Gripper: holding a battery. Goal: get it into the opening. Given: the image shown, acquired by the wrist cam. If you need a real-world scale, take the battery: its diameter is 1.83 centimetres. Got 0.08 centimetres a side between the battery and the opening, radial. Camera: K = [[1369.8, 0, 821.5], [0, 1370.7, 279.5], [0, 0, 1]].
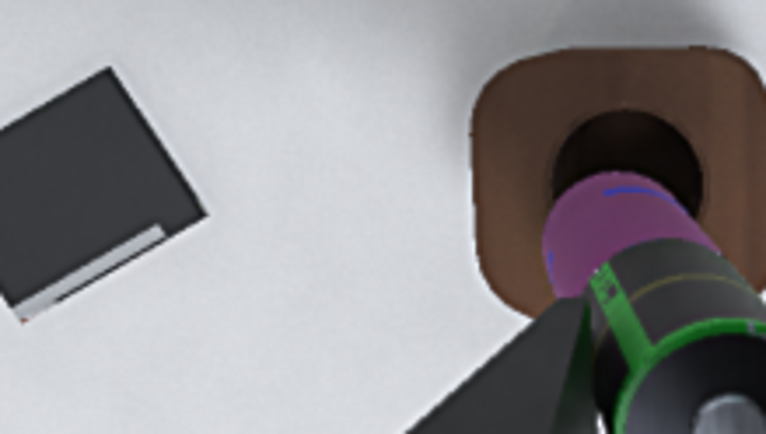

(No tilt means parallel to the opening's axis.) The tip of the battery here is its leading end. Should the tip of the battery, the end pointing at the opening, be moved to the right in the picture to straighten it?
Yes

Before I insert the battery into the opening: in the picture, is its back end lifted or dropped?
Dropped

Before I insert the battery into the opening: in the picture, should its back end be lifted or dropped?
Lifted

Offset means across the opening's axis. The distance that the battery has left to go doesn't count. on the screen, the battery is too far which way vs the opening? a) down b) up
a
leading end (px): (616, 243)
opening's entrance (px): (627, 186)
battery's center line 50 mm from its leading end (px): (691, 371)
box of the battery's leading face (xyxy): [542, 171, 688, 314]
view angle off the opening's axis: 8°

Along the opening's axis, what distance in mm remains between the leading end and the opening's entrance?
Hard to tell when looking along the axis: about 0 to 20 mm. A look from the side would settle it.
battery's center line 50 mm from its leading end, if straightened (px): (570, 338)
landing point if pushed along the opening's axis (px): (622, 230)
